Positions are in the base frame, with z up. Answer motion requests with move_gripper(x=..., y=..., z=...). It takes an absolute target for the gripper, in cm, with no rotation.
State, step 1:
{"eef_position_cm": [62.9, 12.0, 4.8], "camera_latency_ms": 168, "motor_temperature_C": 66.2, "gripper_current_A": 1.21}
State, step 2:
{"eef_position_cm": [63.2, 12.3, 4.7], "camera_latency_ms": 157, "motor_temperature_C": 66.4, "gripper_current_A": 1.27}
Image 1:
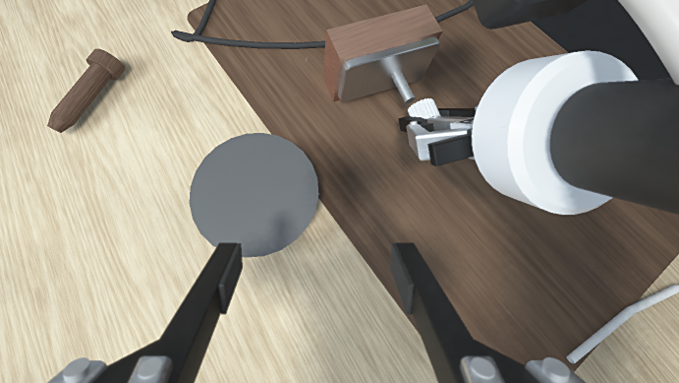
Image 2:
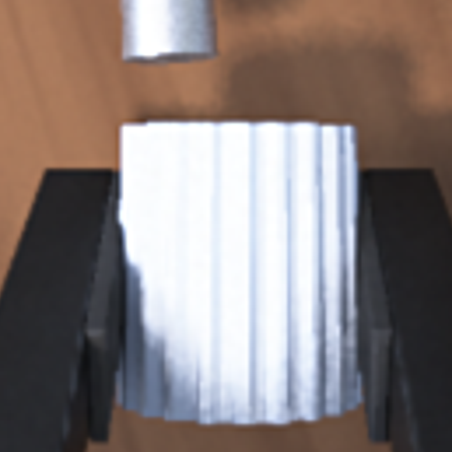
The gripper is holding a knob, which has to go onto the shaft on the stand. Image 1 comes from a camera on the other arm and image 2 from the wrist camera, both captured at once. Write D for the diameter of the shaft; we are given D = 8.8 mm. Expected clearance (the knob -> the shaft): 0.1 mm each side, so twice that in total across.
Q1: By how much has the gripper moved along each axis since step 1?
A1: [0.3, 0.3, -0.1]
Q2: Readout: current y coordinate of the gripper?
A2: 12.3 cm
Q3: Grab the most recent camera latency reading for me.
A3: 157 ms
